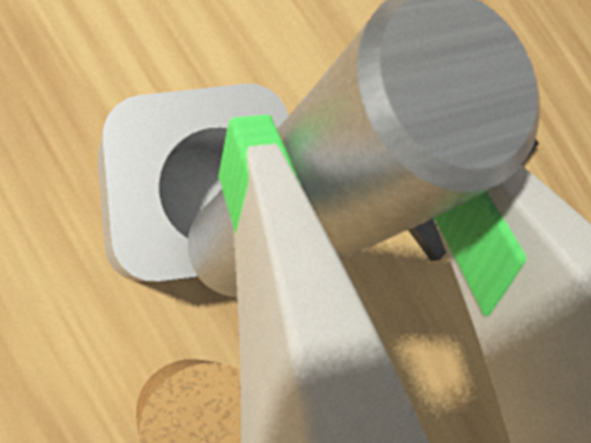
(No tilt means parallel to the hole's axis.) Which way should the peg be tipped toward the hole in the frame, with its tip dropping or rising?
rising
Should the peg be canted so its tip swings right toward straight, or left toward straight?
Right
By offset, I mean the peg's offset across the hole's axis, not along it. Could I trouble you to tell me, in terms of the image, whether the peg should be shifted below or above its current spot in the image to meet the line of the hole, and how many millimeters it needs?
Above, 16.2 mm
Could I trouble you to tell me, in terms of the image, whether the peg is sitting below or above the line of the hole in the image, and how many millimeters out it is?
Below, 16.2 mm
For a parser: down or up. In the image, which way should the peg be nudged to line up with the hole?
up
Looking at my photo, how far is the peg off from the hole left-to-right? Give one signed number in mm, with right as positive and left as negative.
+2.9 mm
